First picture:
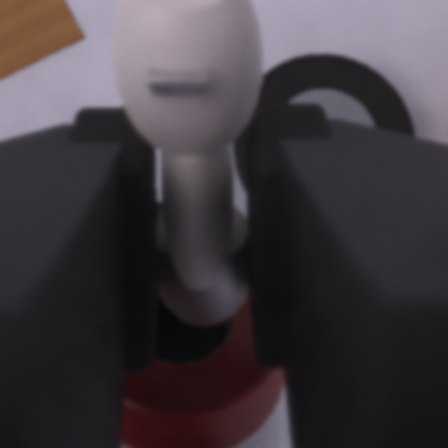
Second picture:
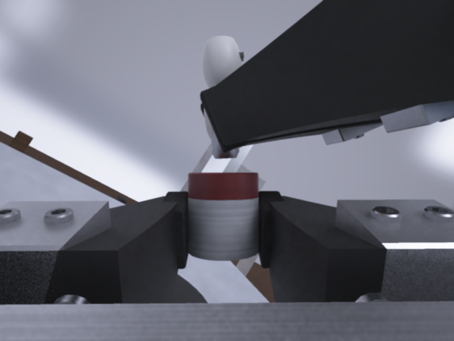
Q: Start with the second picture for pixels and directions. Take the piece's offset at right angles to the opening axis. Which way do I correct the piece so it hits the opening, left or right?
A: left

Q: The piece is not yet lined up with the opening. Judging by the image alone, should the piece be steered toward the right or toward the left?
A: Toward the left

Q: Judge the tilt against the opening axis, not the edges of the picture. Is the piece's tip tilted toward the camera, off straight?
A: No.

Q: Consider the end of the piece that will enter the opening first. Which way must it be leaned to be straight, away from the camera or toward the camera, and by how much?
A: Toward the camera, 3°

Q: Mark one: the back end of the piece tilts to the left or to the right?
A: left

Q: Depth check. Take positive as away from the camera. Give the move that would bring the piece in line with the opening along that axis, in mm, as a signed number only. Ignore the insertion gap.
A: -2.6

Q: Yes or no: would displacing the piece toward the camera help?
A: Yes

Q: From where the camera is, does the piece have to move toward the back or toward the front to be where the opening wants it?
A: front
